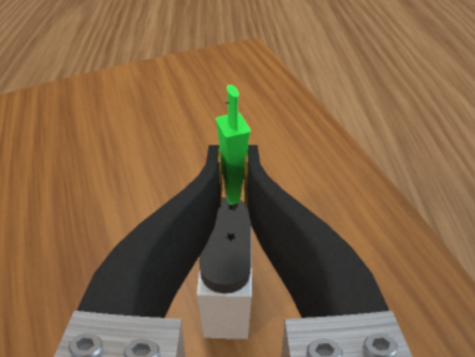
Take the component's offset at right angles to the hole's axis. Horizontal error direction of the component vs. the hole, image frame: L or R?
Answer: R
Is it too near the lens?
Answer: Yes
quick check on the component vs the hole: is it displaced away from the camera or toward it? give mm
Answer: toward the camera, 1.0 mm
